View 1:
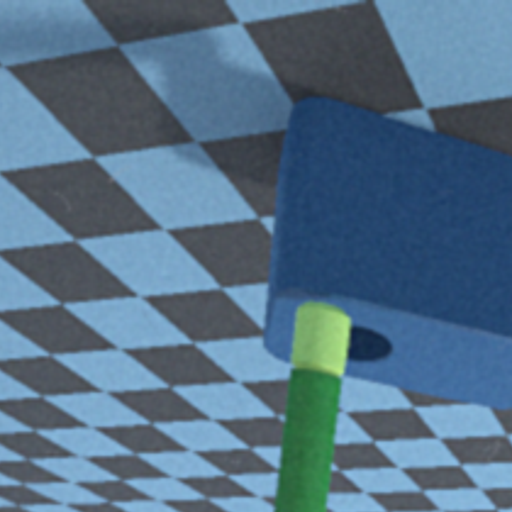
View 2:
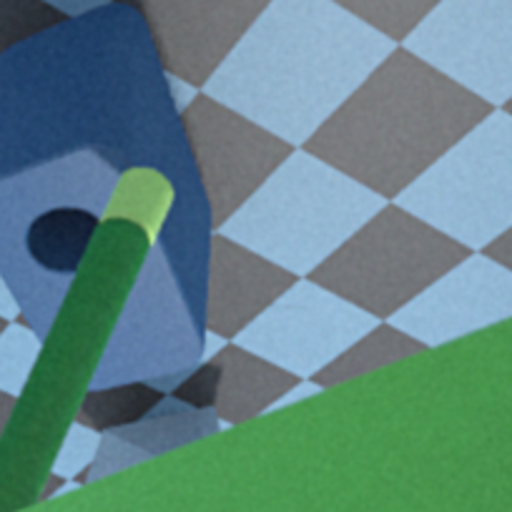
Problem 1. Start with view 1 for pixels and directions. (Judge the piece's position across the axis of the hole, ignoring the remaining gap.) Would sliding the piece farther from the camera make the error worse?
No

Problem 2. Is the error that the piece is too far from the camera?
No

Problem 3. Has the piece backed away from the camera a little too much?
No

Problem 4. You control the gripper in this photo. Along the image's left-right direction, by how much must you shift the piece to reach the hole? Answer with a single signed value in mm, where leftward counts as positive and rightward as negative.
-5 mm

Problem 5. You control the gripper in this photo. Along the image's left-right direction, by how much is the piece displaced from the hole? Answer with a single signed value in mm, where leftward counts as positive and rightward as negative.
+5 mm

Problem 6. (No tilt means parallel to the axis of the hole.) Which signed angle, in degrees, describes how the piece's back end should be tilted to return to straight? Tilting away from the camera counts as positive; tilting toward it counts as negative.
-16°

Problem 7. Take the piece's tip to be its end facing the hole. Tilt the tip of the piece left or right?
Left

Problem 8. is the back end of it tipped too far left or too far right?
left

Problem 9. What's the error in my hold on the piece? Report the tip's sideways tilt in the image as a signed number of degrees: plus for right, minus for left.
2°
